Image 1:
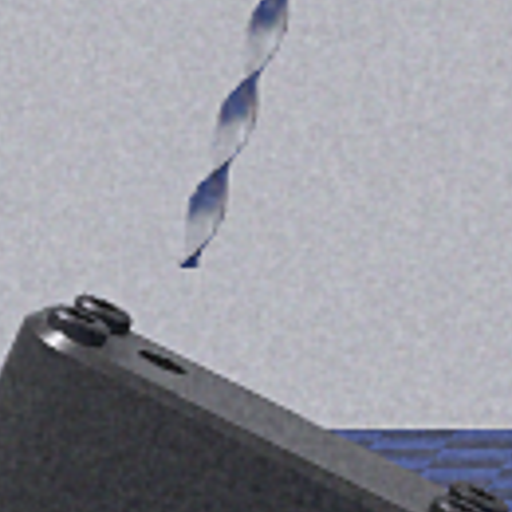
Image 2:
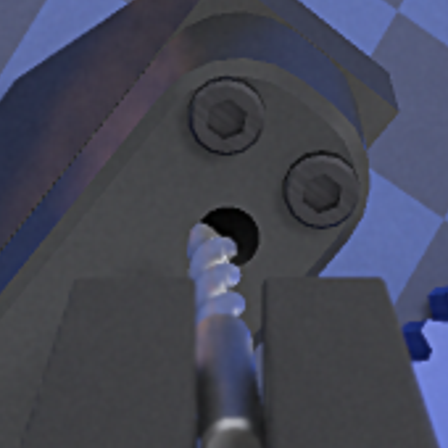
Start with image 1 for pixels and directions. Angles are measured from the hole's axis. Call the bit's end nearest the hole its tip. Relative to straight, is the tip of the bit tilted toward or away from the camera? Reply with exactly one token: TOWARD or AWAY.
AWAY

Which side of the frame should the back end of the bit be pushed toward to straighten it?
Right

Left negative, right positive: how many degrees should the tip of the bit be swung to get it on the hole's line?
-6°

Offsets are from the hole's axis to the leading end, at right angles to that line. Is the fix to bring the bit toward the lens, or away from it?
Away from the lens, 2.4 mm.

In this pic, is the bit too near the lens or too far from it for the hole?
Too near

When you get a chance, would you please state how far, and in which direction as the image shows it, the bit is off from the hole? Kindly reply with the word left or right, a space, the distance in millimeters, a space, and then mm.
left 1.8 mm

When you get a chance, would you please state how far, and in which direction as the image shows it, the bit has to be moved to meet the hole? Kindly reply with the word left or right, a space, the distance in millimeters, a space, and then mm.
right 1.8 mm
